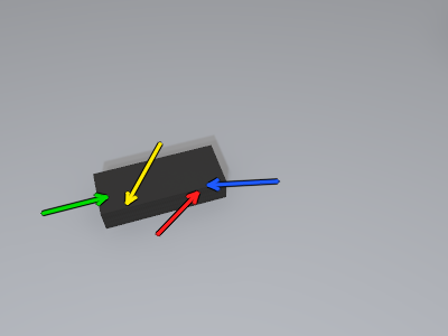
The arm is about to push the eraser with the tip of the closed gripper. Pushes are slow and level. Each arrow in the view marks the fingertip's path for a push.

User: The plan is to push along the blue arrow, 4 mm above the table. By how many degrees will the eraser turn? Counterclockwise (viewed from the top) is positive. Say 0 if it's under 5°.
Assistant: 0
